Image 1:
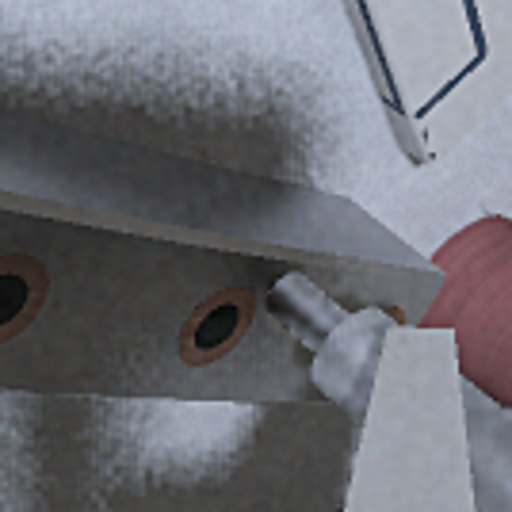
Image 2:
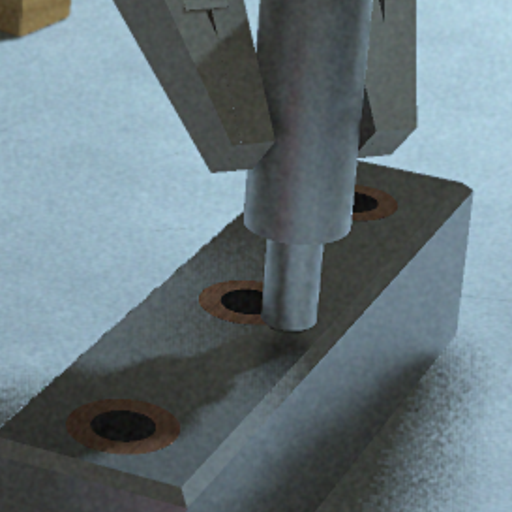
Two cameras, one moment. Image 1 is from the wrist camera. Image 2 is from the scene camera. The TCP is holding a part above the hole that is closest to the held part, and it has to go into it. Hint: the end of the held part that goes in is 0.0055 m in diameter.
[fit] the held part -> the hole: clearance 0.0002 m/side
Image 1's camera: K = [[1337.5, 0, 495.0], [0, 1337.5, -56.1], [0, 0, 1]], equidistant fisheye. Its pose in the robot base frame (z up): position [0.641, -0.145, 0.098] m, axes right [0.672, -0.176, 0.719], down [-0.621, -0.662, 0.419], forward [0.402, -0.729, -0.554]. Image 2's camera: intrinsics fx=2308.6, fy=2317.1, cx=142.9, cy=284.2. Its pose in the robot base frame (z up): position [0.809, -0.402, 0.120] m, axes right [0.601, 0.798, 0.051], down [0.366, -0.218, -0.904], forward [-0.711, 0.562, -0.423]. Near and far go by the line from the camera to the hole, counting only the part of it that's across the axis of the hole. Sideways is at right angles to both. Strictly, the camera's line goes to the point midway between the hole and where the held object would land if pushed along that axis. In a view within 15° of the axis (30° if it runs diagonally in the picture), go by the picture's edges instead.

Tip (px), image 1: (280,289)
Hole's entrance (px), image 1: (216,326)
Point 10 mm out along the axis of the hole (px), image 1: (277,384)
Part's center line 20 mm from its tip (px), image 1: (411,401)
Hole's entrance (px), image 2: (249,302)
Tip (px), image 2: (288,325)
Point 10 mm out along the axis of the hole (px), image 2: (256,211)
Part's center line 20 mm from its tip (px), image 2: (304,135)
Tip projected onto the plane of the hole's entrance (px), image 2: (287,335)
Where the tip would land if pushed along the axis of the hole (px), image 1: (274,283)
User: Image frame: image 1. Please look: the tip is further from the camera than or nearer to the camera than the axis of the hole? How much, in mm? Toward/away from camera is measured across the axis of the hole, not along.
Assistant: Further, 2 mm
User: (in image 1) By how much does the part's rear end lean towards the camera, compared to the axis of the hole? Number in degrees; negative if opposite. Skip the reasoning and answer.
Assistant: 0
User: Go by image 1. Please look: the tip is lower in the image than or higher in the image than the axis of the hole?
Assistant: Higher
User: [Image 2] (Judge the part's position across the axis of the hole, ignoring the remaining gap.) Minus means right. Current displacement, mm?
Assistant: -4 mm
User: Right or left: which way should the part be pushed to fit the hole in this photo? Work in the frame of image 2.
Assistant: It should be pushed to the left.
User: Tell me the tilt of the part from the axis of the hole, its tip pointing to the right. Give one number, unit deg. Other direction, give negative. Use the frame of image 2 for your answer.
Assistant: 0
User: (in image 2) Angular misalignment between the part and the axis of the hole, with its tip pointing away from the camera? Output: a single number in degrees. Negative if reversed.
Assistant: 0
